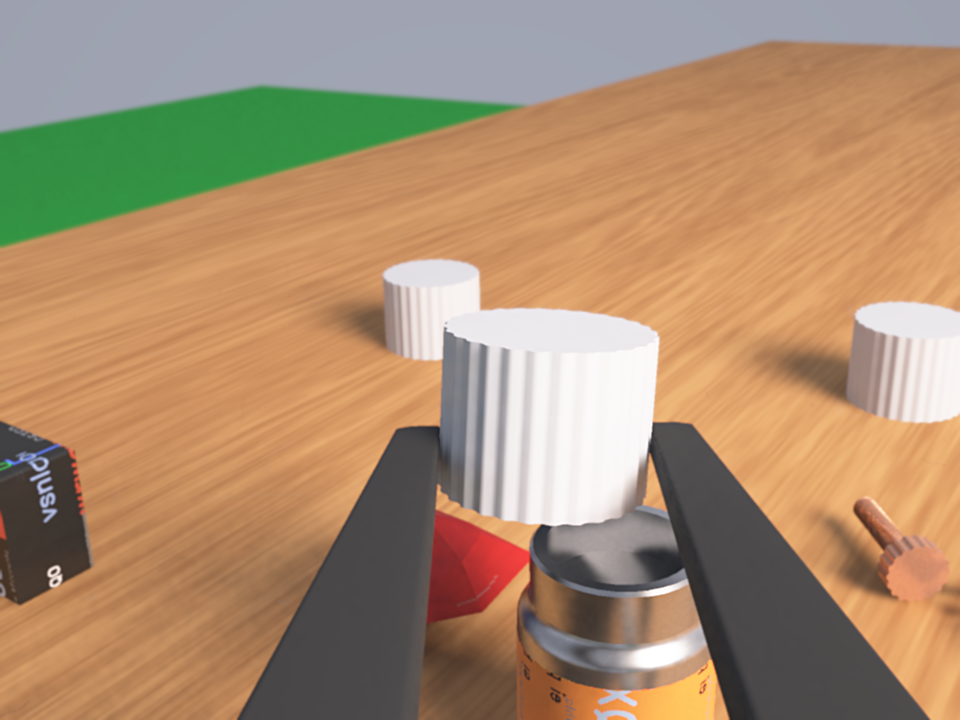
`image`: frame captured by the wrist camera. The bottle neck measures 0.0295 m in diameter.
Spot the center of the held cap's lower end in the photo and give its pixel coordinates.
(541, 486)

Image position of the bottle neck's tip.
(618, 543)

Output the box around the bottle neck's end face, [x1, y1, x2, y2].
[532, 502, 706, 592]

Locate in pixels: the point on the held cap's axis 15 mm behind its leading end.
(546, 400)

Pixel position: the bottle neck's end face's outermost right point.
(706, 546)

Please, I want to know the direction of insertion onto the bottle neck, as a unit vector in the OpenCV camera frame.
[0.02, 0.93, 0.36]

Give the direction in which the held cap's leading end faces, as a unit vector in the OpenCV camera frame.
[-0.04, 0.97, 0.23]

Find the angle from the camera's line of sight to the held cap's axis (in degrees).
70.2

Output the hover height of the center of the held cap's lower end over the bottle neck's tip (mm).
7.2

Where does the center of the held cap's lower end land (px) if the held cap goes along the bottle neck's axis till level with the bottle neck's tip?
(541, 523)

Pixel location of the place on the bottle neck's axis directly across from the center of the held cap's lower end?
(620, 504)

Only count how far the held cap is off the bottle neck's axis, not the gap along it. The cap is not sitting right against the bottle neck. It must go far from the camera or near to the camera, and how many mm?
Near to the camera, by 5.8 mm.

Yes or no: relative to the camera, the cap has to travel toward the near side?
Yes

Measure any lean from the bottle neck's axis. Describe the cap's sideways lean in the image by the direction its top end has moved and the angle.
Right, 2.8°

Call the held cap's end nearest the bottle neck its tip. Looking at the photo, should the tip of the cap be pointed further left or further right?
It should be pointed further right.

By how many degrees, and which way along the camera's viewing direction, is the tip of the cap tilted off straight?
8.3° toward the camera
